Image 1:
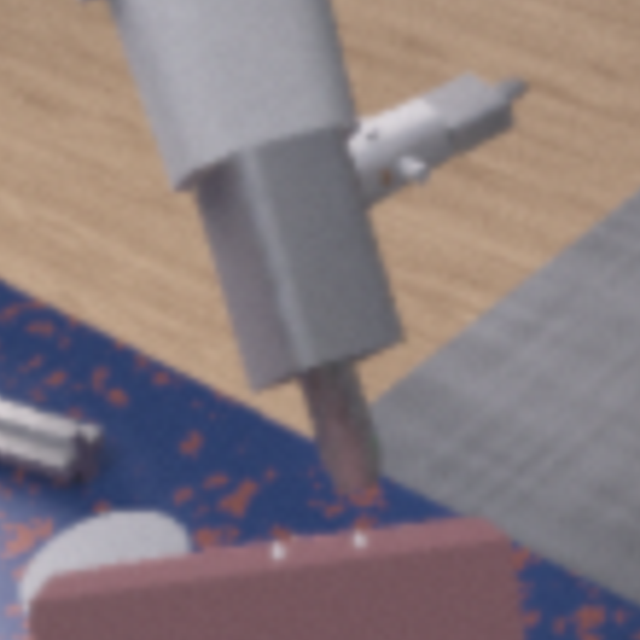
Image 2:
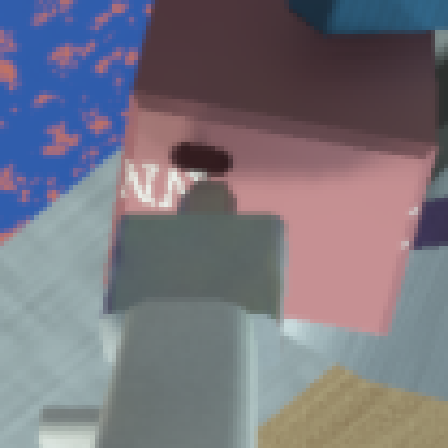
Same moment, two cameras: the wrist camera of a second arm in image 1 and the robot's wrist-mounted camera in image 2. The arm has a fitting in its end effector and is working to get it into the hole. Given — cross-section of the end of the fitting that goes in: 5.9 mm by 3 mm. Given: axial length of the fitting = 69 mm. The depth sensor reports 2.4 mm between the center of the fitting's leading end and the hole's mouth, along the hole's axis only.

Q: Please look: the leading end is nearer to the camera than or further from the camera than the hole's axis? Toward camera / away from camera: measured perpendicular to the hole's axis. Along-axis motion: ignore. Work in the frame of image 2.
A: Further

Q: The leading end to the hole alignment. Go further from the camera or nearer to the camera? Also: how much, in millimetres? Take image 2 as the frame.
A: 1.4 mm nearer

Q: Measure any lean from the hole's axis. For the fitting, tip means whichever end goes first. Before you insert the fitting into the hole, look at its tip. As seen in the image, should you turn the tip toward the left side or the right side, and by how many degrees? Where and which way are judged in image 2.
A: The right side, 2 degrees

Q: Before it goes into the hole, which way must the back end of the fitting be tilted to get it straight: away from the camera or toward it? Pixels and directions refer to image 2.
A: The back end must be tilted 9° toward the camera.

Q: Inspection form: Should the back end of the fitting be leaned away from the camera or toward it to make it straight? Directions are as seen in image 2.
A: The back end should be leaned 9° toward the camera.
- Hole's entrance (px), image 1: (388, 527)
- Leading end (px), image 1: (361, 489)
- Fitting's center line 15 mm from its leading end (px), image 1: (291, 250)
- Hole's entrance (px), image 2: (200, 159)
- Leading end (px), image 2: (209, 186)
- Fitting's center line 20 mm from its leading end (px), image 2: (191, 335)
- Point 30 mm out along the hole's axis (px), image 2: (168, 346)
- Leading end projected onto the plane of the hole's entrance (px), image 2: (211, 173)
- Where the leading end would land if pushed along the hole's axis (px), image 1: (365, 530)

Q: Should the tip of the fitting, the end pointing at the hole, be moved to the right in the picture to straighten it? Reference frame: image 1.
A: No

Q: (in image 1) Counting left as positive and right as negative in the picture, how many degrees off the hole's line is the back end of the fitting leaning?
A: 9°
